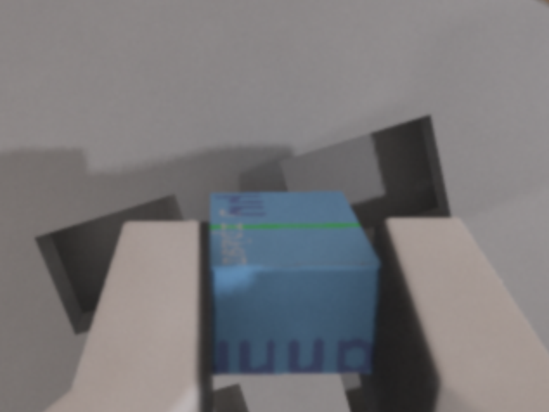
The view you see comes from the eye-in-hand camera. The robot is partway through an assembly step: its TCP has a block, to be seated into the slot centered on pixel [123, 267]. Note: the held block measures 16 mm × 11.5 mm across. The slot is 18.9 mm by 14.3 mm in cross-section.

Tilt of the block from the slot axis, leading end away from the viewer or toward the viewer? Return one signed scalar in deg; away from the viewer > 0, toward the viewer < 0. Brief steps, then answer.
If it were straight, the block would be seen about 18° from end-on
It's seen about 18° from end-on
Its tail end leans 18 - 18 = 0°
Final answer: 0
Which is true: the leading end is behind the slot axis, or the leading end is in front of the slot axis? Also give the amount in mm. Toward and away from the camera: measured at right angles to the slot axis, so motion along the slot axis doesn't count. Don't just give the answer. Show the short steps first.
Leading end at (275, 236), slot at (123, 267)
Gap along the axis ≈ 2.3 mm
Pushed straight in, it lands at (273, 230)
Its miss has a component of 42.1 px toward the viewer
Scale that way ≈ 7.43 px/mm
Offset = 42.1 / 7.43 = 5.7 mm
Final answer: 5.7 mm in front
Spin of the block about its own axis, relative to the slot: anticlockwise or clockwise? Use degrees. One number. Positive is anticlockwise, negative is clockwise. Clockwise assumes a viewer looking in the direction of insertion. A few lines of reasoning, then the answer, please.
Across its leading end, its midline runs from (210, 237) to (339, 235)
Matched to the slot, that would run from (213, 254) to (337, 217)
So it's rolled about 17° clockwise
Final answer: -17
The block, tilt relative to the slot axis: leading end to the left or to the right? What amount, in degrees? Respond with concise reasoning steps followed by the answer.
Leading end at (275, 236)
20 mm back along its center line: (288, 295)
If it were straight, that would be at (288, 295)
The difference has a component of 0.0 px to the right
At about 9.58 px/mm, that's 0.0 / 9.58 = 0.0 mm
Its tail end leans asin(0.0 / 20) = 0° that way
Final answer: 0°
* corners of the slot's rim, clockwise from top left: (34, 237), (174, 193), (209, 295), (75, 335)
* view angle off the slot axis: 20°
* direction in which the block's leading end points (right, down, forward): [-0.01, -0.43, 0.90]
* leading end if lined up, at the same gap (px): (121, 273)
